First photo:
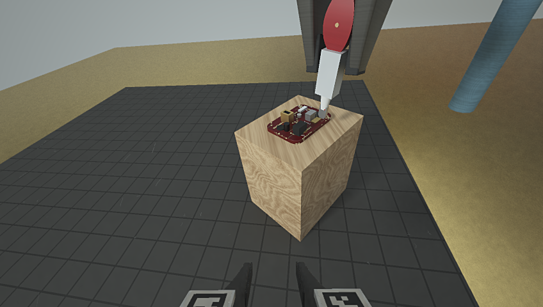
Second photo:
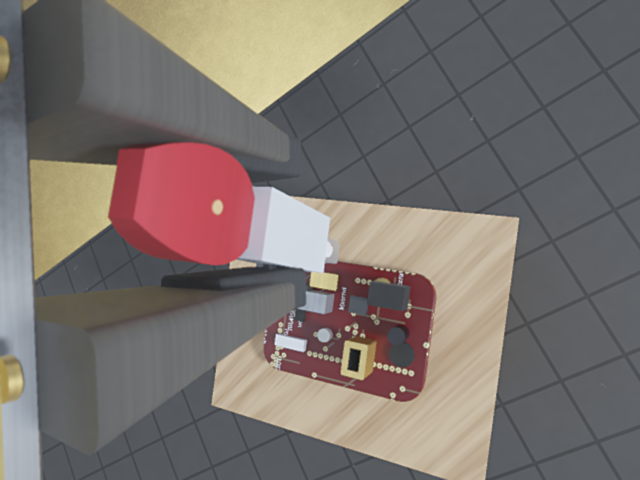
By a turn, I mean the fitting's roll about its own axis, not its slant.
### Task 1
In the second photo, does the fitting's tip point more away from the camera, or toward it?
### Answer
Away
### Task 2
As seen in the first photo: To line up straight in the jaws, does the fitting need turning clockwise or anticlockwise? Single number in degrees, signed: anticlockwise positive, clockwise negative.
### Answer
6
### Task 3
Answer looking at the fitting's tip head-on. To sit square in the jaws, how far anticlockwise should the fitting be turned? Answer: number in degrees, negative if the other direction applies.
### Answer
-6
